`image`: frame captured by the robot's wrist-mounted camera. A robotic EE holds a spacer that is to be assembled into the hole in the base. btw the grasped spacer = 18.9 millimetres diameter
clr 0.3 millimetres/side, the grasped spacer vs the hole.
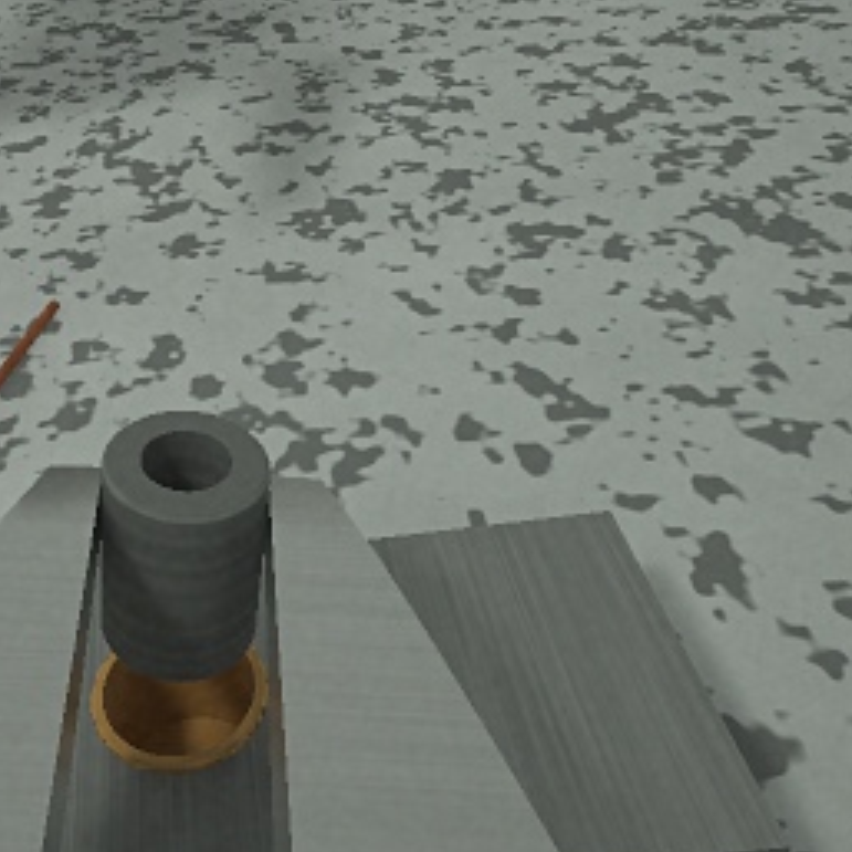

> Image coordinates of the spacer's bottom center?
[178, 616]

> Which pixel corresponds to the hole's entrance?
[178, 686]

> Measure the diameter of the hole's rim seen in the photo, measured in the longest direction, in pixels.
154

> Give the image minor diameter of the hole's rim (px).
128

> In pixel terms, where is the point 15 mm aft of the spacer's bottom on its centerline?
[183, 523]

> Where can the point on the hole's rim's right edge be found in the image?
[253, 671]

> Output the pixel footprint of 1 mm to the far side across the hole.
6.6

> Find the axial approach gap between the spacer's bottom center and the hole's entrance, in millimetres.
12

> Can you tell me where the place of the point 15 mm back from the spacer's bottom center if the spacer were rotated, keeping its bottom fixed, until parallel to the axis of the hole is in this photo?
[162, 524]

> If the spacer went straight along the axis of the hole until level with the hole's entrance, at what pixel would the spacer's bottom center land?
[190, 686]

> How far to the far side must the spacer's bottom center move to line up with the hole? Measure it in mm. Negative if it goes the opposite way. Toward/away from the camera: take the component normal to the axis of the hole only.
0

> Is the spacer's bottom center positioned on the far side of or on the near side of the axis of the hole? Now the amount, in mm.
0 mm

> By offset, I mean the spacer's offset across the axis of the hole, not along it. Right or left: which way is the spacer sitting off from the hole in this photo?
right

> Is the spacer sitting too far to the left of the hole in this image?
No

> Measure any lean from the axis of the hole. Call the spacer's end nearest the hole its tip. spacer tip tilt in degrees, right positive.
-9

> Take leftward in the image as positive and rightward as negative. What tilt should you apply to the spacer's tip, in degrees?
-9°

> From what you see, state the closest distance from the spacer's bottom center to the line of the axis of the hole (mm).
2
